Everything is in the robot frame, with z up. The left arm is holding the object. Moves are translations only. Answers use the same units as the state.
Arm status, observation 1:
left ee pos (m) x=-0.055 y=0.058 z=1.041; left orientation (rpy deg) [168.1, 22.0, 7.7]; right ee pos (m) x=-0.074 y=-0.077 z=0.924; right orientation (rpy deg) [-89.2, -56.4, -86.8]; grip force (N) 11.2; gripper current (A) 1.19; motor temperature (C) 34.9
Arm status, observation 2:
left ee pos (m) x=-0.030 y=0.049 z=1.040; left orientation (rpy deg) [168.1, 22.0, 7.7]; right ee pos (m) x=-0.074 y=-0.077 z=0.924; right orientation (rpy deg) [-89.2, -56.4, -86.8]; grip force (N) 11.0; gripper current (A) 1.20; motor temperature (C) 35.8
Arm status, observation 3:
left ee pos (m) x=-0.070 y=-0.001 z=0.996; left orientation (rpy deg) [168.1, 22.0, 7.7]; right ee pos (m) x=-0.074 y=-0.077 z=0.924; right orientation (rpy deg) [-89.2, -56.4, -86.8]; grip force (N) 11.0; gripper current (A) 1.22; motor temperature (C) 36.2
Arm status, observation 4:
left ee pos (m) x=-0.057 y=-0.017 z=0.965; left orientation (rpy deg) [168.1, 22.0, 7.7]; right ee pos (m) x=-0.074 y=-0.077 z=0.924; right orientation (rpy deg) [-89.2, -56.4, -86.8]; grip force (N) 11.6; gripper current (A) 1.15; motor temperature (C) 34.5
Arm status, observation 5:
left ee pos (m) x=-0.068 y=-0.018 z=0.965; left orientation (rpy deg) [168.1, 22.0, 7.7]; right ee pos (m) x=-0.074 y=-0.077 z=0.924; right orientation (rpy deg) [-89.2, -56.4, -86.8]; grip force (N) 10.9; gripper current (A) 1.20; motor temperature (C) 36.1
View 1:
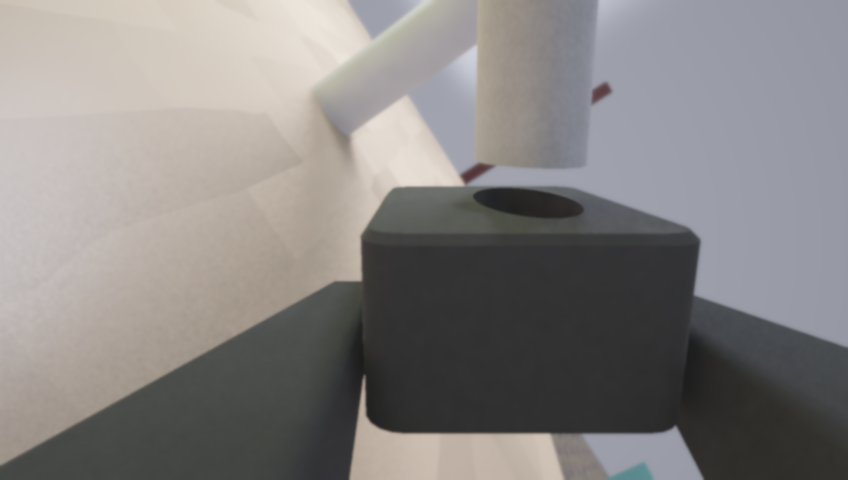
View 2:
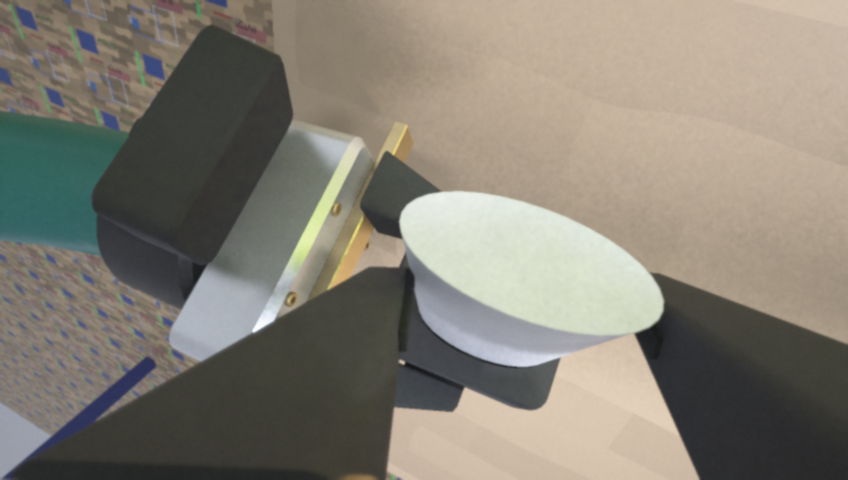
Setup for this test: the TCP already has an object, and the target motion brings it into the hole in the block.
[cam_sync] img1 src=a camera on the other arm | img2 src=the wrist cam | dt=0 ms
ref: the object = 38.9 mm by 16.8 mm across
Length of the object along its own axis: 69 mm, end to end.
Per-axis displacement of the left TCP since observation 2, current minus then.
x=-0.038 y=-0.067 z=-0.075

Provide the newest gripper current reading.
1.20 A

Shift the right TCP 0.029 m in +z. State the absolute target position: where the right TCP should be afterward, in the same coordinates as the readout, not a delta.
x=-0.074 y=-0.077 z=0.953
